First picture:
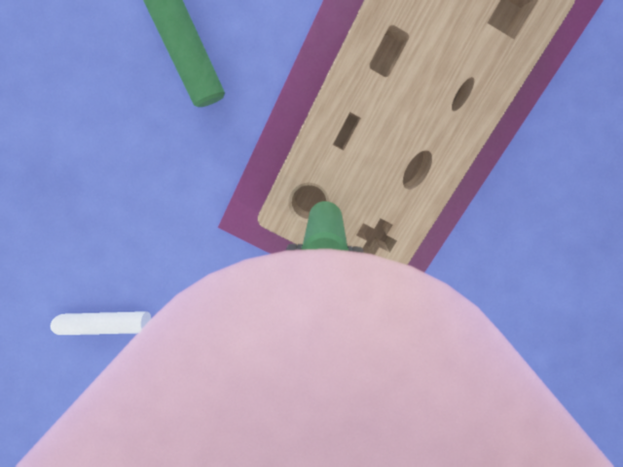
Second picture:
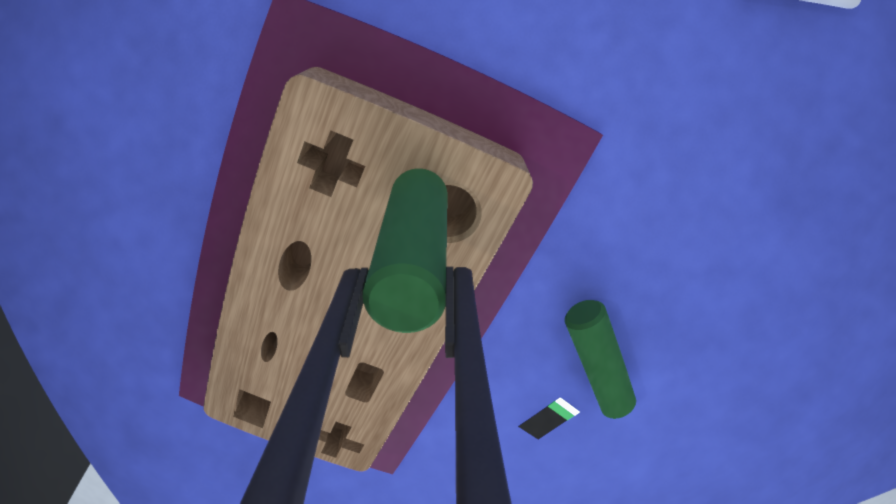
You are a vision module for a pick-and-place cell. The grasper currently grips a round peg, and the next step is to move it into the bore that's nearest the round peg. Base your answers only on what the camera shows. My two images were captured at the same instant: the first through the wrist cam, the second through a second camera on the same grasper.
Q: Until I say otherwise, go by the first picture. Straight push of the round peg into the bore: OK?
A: Not yet. Shift the round peg 11 mm left and 10 mm up in the image. Then slide it straight in.
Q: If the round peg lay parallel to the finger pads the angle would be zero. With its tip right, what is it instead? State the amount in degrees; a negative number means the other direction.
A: 0
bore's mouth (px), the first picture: (308,202)
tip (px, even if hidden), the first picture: (325,217)
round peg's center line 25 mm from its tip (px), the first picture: (325,226)
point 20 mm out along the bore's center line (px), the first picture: (307,209)
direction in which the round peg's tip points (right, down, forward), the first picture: [0.03, -0.25, 0.97]
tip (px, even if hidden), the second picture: (419,193)
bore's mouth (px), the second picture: (448,213)
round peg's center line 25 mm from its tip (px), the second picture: (415,218)
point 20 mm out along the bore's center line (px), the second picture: (448,234)
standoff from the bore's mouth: 0 mm
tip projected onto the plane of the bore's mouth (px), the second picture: (419,192)
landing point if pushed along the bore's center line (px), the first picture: (325,217)
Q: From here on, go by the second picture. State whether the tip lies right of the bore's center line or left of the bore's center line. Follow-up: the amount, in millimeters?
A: left, 12 mm
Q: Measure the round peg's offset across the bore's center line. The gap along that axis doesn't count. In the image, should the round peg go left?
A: No
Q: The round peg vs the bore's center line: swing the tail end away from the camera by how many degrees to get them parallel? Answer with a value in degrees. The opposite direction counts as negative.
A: -1
